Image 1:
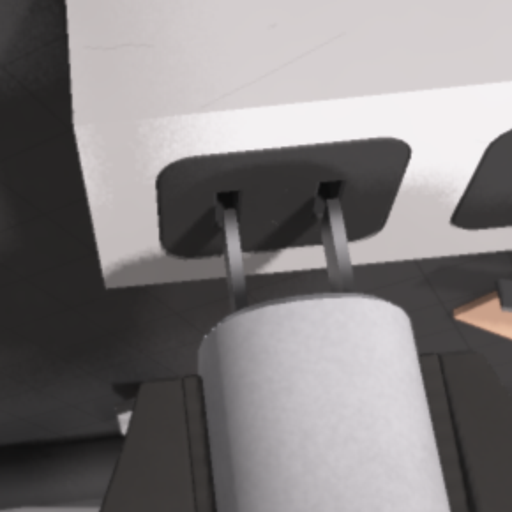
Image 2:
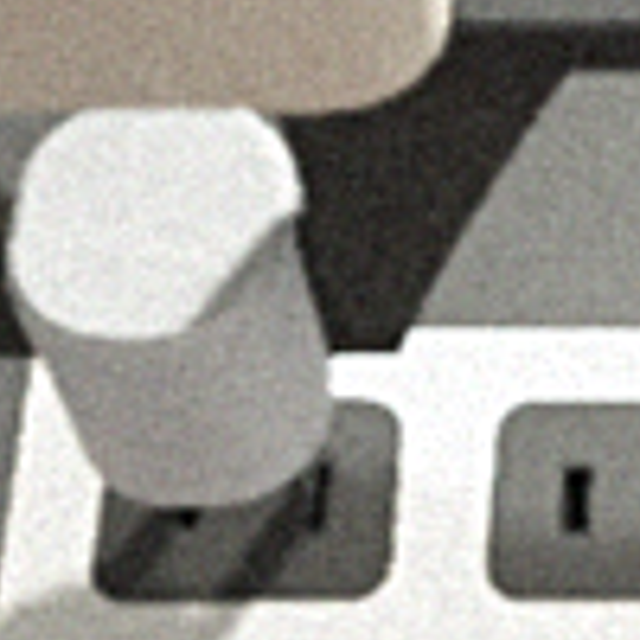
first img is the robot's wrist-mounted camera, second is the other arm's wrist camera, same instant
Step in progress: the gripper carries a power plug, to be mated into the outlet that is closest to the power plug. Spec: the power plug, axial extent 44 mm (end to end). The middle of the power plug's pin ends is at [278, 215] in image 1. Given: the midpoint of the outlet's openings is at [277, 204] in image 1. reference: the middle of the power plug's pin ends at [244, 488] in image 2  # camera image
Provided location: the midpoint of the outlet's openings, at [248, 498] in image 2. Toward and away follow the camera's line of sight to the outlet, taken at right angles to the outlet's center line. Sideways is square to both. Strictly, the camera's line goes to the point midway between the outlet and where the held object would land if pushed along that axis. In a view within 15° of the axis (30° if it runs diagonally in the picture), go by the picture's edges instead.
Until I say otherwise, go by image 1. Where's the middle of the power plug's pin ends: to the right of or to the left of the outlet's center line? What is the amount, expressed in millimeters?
Left, 0.1 mm
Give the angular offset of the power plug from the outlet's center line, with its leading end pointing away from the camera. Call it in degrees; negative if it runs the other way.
0
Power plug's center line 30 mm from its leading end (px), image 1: [313, 442]
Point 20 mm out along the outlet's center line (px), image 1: [299, 349]
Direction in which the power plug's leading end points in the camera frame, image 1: [-0.07, -0.92, 0.38]
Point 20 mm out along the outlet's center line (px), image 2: [208, 387]
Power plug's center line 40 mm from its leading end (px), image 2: [157, 246]
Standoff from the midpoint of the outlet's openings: 1.7 mm
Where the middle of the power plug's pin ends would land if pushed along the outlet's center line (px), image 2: [247, 497]
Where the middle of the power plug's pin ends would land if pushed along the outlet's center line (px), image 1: [276, 204]
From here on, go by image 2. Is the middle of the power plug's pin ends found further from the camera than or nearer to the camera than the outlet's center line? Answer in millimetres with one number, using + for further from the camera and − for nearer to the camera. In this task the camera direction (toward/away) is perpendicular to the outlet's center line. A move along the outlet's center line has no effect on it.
0.1
